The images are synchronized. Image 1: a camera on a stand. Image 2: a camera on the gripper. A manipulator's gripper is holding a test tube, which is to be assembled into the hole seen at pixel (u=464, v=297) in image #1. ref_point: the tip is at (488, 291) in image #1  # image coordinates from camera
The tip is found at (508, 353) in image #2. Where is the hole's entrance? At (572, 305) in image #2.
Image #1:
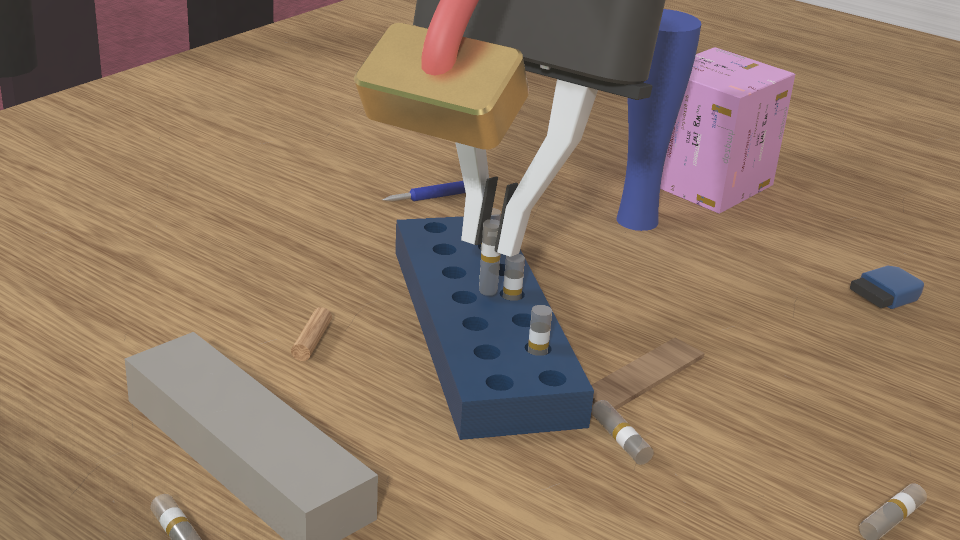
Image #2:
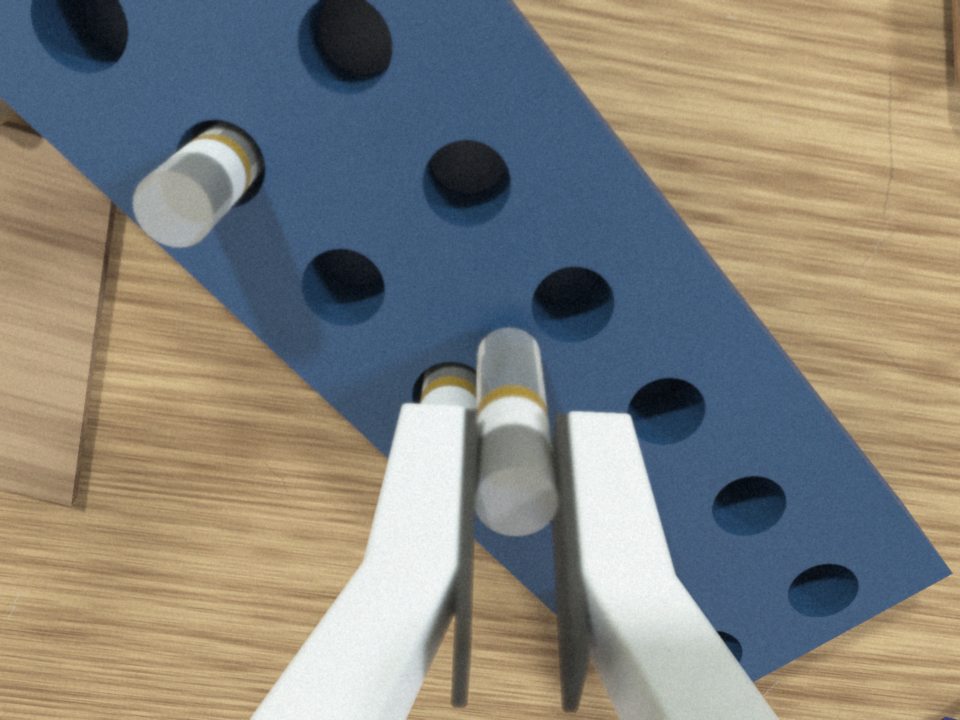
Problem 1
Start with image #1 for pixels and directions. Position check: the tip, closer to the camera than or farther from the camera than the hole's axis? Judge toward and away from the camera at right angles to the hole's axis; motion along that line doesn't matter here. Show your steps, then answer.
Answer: Image #1: tip at (488, 291), hole at (464, 297)
Image #2: tip at (508, 353), hole at (572, 305)
Let g be the gap along the axis, d the offset away from image #1's camera, and s the offset to the right in image #1
s ≈ 11.7 mm
In image #1 it looks 3.8 mm out along the axis: 0.86 g + 0.52 d - 0.01 s = 3.8
In image #2 it looks 5.0 mm out along the axis: 0.41 g + 0.89 d + 0.18 s = 5.0
Solving: g = 3.6 mm, d = 1.6 mm
Answer: farther
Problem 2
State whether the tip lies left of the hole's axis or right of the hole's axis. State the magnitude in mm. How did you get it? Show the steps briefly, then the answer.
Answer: Tip at (488, 291), hole at (464, 297)
Gap along the axis ≈ 3.6 mm
Pushed straight in, it lands at (487, 297)
Its miss has a component of 23.2 px right
Scale that way ≈ 1.99 px/mm
Offset = 23.2 / 1.99 = 11.7 mm
Answer: right, 11.7 mm
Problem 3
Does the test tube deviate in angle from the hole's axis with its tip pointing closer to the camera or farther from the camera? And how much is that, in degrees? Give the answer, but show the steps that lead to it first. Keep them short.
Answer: If it were straight, the test tube would be seen about 59° from end-on
It's seen about 59° from end-on
Its rear end leans 59 - 59 = 0°
Answer: 0°
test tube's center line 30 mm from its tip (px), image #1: (491, 238)
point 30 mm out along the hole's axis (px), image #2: (594, 403)
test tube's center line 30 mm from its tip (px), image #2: (514, 461)
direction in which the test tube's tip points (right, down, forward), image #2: [0.01, -0.45, 0.89]
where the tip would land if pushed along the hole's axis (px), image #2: (508, 342)
